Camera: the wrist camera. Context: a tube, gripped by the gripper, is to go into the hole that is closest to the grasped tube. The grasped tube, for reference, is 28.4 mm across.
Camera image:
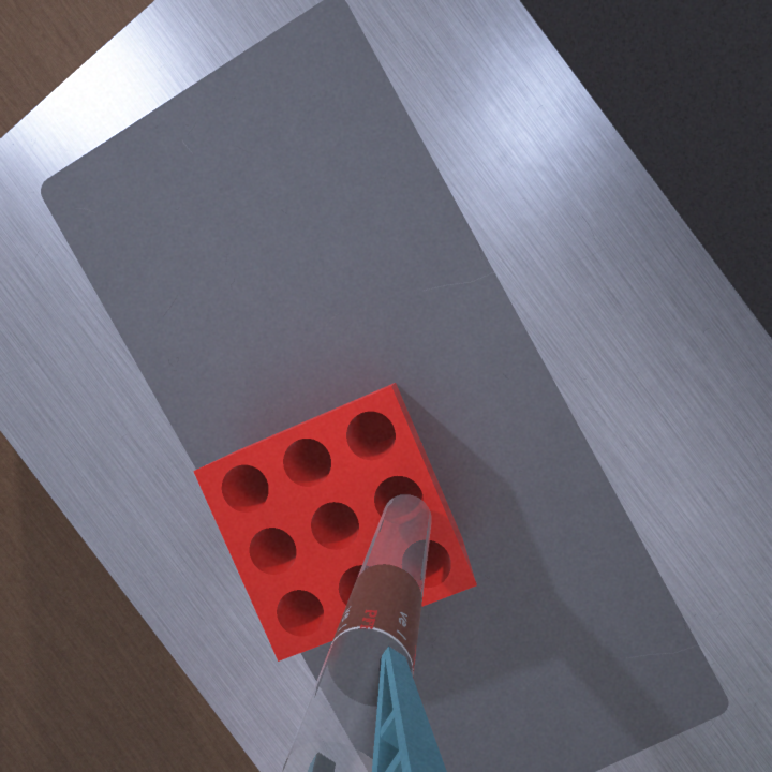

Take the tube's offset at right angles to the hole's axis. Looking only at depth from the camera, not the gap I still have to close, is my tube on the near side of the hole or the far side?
It's on the far side.
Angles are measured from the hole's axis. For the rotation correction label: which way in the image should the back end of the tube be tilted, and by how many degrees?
Right, 6°
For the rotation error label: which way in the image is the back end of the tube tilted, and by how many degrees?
Left, 6°
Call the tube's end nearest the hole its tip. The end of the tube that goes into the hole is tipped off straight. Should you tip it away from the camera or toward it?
away
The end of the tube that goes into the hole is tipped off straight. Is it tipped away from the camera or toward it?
toward
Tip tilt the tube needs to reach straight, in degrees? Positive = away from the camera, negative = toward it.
+6°
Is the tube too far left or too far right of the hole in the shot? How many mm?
Right, 5.7 mm
